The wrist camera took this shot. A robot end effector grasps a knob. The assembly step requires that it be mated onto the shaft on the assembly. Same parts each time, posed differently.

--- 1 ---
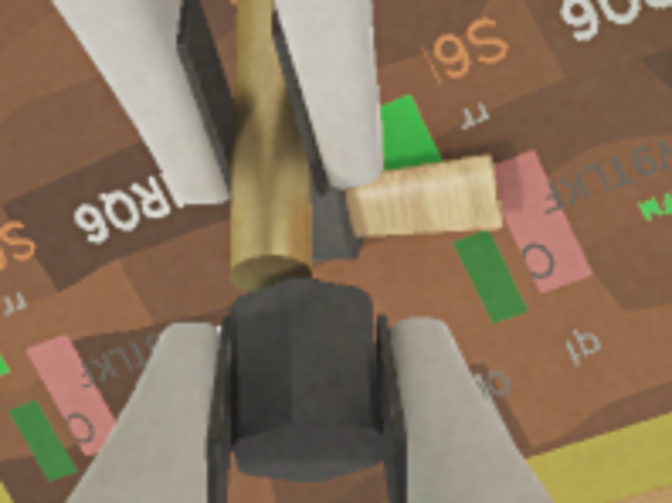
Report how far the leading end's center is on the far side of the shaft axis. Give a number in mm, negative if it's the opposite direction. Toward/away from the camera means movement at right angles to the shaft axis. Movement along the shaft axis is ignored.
2.1
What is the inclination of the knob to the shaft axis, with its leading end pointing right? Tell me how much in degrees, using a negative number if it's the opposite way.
-2
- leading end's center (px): (302, 312)
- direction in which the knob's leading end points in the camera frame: [-0.06, -0.79, 0.61]

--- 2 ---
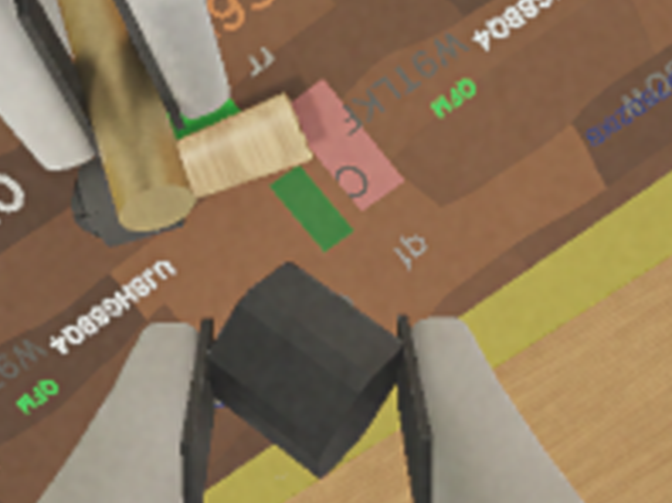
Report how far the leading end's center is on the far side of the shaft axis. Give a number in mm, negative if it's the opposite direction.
-0.6
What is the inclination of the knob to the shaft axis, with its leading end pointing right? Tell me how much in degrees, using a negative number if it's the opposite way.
-33
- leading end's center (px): (247, 324)
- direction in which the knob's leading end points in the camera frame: [-0.79, -0.51, 0.34]

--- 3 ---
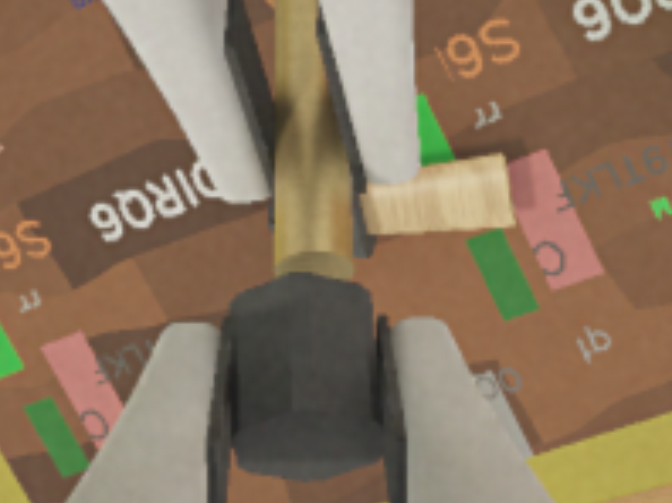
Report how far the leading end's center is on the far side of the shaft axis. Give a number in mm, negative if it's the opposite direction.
-0.6
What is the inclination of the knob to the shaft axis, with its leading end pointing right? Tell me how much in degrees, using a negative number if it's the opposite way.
-2
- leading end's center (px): (302, 310)
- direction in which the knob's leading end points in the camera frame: [-0.06, -0.75, 0.66]
